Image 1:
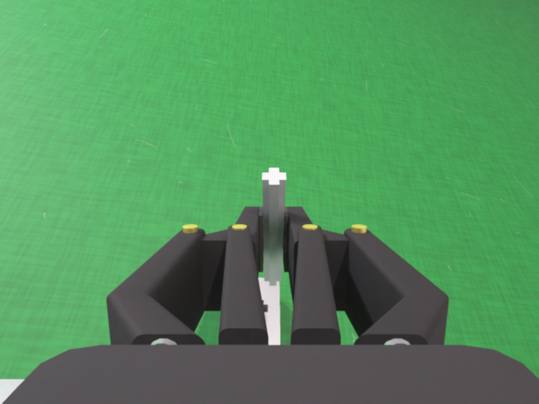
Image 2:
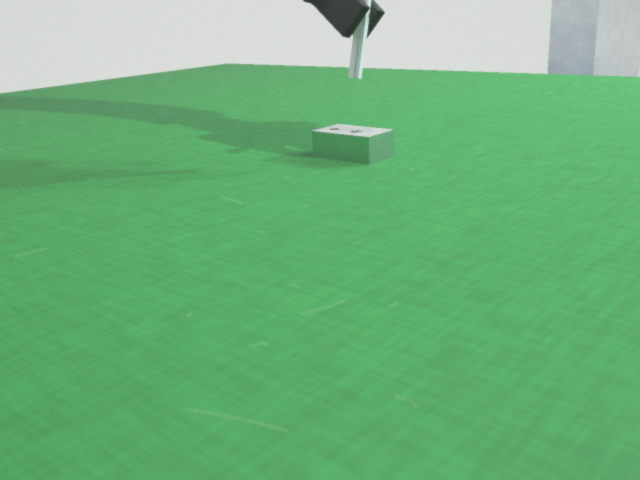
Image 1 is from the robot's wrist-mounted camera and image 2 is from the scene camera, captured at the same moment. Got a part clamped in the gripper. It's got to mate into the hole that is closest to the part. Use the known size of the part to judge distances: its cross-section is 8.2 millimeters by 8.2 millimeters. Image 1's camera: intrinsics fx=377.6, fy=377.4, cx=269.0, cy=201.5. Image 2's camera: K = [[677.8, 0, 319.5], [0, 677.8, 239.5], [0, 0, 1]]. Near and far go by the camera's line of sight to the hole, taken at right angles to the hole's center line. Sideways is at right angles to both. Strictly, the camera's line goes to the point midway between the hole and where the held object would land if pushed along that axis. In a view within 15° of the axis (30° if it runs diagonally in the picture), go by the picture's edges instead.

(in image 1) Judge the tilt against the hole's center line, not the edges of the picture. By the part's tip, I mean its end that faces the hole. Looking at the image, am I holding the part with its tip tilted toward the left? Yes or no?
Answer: No
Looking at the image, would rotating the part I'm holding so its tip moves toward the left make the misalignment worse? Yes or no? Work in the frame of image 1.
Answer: No
